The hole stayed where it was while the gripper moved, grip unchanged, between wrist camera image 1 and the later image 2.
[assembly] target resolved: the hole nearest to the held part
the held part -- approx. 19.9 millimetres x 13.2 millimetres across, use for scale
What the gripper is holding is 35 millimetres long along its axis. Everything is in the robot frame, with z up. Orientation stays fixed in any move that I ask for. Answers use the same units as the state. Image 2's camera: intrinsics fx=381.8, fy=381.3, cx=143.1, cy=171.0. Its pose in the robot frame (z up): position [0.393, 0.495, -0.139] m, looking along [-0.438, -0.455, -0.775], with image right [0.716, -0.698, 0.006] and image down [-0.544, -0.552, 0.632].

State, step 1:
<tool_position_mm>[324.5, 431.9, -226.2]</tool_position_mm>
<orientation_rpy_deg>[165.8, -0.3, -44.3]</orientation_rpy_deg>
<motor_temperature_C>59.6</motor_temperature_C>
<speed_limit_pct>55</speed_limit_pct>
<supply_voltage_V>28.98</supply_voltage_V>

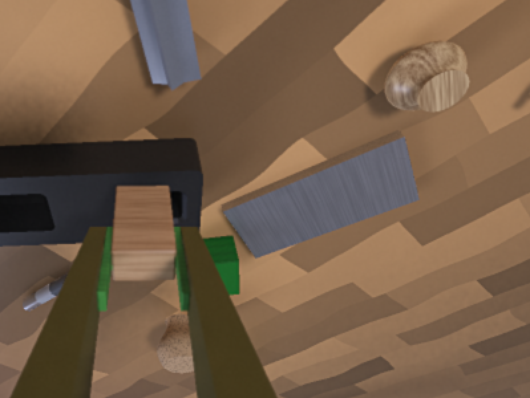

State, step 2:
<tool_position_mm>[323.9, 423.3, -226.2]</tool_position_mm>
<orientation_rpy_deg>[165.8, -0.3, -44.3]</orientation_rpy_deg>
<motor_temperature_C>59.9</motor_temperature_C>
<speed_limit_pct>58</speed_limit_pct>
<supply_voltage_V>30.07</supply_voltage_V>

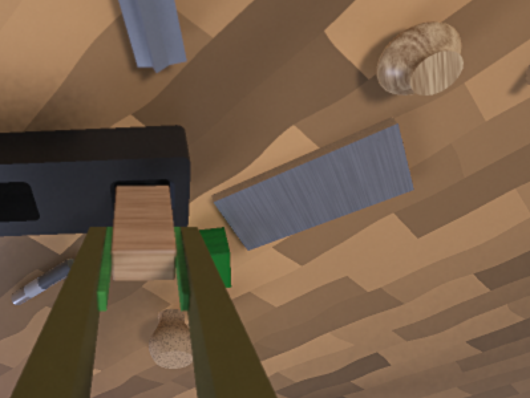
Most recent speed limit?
58%
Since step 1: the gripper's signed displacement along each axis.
[-0.6, -8.6, 0.0]
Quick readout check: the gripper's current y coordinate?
423.3 mm
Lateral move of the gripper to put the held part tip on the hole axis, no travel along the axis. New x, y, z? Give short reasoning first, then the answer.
Now at [323.9, 423.3, -226.2]
Move by [-5.0, -5.2, 0.0]
x: 323.9 - 5.0 = 318.9
y: 423.3 - 5.2 = 418.1
z: -226.2 + 0.0 = -226.2
=> [318.9, 418.1, -226.2]
